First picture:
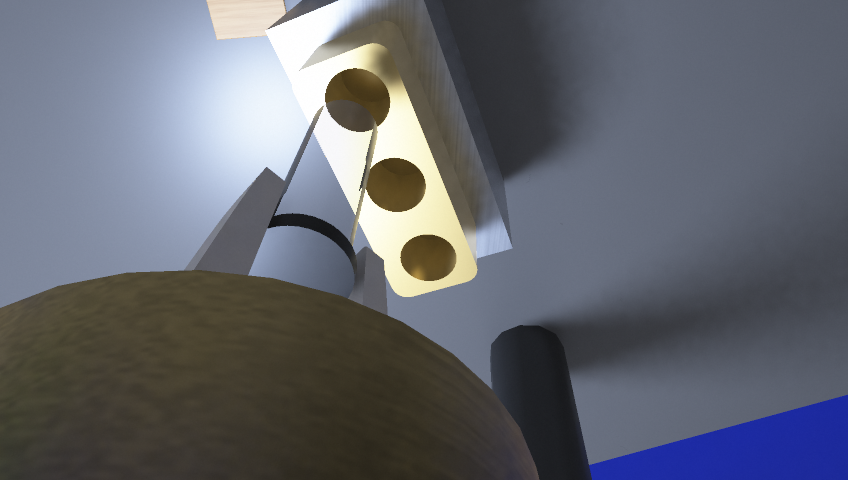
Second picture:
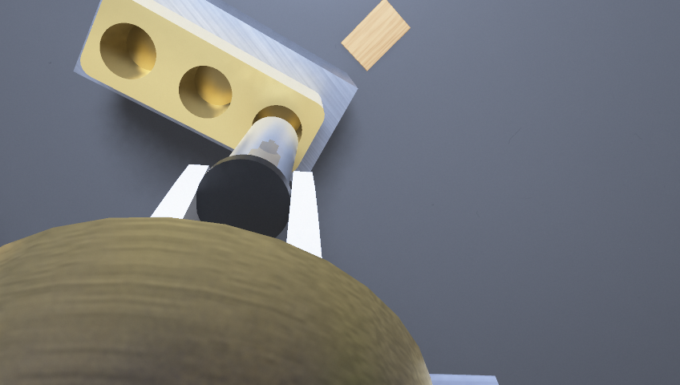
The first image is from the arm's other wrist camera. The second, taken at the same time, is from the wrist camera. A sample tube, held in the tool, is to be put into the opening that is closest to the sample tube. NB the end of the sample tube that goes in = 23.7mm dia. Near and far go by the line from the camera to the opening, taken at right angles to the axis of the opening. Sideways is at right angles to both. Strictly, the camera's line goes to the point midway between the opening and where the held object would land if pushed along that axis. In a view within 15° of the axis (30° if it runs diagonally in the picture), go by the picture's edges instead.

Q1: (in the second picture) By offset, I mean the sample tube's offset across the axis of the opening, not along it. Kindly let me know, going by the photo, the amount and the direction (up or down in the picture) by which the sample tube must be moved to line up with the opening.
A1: Down, 1.2 mm
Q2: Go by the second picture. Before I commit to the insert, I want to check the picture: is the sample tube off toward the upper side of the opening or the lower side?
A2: It's off toward the upper side in the picture.
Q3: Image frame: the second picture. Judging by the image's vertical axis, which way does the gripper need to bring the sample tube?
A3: Down
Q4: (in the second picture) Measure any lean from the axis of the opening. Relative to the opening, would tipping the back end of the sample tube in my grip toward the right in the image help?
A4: Yes
